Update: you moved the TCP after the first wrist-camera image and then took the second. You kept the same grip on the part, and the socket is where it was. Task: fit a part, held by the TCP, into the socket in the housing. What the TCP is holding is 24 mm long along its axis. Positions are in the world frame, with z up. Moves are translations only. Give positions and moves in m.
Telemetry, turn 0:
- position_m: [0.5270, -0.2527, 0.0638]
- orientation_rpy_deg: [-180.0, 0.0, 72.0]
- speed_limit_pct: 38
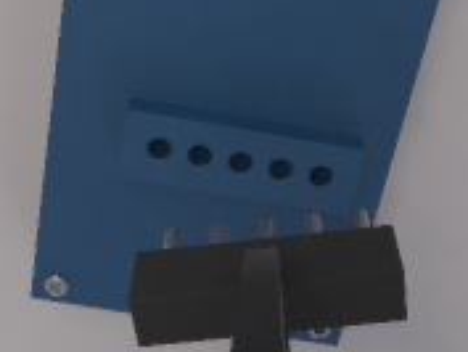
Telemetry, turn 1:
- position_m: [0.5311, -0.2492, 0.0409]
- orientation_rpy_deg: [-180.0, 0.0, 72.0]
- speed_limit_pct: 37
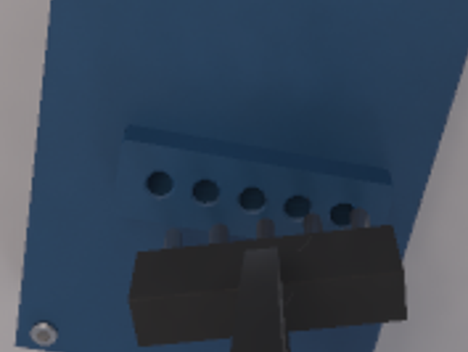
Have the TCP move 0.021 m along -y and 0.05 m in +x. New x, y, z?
[0.5811, -0.2702, 0.0409]
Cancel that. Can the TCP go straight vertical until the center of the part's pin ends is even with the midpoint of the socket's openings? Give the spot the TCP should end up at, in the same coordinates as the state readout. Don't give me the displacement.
[0.5311, -0.2492, 0.0396]
